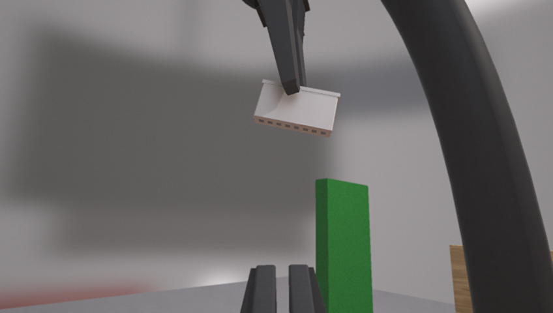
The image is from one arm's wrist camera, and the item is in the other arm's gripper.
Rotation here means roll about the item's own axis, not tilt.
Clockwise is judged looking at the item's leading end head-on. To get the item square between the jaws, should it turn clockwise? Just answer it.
no
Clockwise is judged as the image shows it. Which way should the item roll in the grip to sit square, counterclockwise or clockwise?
counterclockwise
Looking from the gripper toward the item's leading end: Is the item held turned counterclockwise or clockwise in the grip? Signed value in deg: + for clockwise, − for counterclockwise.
-20
